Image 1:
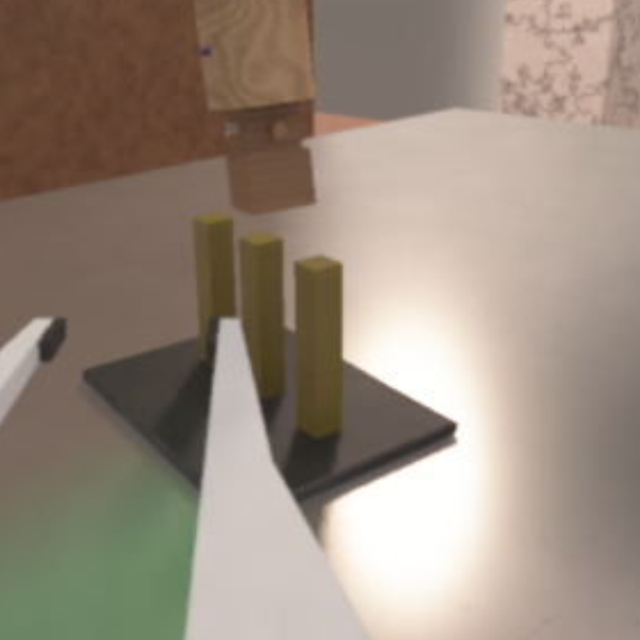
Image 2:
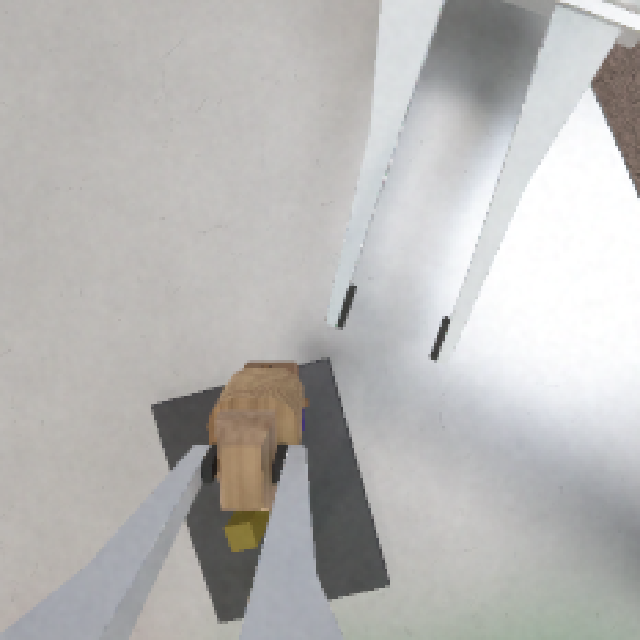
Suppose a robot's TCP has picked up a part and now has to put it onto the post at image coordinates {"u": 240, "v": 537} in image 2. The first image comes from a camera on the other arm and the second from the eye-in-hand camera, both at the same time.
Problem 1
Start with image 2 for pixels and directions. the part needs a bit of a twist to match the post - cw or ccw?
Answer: ccw
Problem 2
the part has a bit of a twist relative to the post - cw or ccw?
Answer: cw
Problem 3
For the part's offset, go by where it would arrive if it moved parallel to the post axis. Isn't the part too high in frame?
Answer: Yes
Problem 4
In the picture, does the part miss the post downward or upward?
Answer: It misses upward in the picture.
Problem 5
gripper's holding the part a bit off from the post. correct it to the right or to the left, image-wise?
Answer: to the left
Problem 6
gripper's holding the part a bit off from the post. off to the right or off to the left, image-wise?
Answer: to the right
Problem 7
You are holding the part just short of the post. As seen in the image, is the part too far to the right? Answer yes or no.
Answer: Yes
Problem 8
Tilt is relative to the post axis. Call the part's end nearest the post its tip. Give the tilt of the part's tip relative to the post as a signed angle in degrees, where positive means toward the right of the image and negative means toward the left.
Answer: -3°
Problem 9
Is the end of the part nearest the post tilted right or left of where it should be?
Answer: left
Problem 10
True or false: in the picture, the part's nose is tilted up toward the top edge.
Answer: True
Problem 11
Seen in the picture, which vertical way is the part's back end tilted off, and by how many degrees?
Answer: Down, 8°
